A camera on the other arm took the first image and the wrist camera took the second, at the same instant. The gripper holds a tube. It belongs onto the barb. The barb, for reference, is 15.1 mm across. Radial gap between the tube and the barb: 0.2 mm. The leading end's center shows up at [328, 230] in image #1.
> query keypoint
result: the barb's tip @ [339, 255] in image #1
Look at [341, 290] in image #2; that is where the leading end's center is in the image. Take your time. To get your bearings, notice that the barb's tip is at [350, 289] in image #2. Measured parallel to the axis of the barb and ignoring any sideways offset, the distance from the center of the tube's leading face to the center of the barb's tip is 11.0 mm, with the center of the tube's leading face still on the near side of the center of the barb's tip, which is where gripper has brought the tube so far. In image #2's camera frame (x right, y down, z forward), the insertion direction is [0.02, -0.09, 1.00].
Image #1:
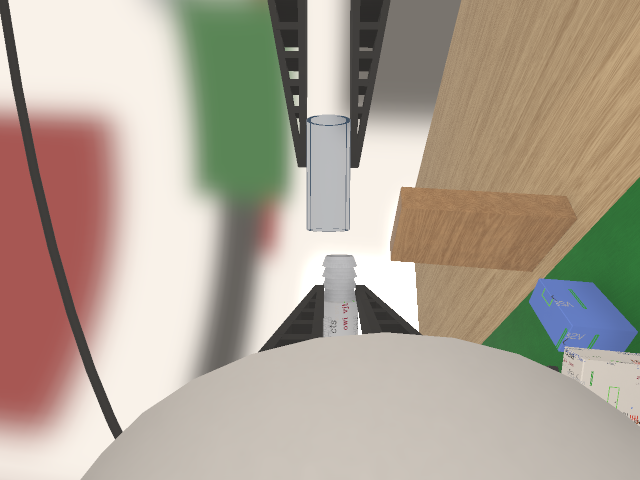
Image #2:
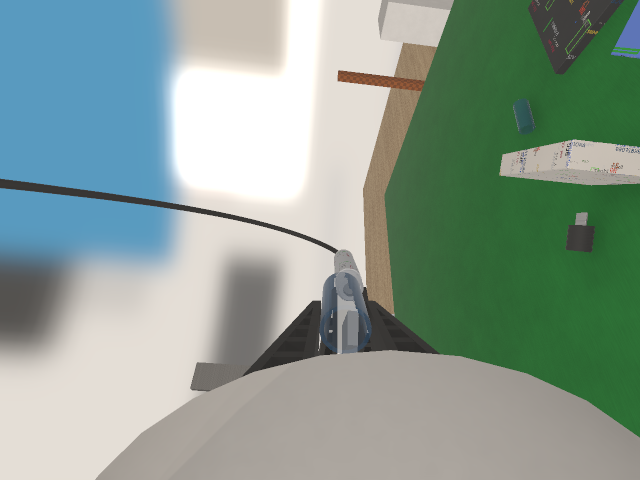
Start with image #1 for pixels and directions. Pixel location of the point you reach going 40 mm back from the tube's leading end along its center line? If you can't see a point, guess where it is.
[328, 135]
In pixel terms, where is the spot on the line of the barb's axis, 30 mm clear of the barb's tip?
[339, 185]
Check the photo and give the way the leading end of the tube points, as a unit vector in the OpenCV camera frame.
[0.00, 0.99, 0.10]
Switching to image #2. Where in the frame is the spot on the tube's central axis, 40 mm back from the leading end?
[344, 322]
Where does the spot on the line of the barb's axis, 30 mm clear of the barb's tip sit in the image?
[353, 306]
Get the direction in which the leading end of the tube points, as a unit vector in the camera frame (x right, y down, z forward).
[0.01, -0.15, 0.99]
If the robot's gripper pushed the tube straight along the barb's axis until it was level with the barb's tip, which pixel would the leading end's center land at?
[341, 284]
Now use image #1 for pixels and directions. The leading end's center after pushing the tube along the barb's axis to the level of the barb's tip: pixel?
[328, 255]
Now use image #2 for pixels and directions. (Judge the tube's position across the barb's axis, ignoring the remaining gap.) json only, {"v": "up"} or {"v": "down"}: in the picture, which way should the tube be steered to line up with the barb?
{"v": "down"}
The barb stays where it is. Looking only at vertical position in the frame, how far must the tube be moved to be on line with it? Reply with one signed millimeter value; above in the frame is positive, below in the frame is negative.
-3 mm
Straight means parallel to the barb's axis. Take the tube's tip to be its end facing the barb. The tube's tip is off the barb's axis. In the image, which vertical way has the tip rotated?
Up
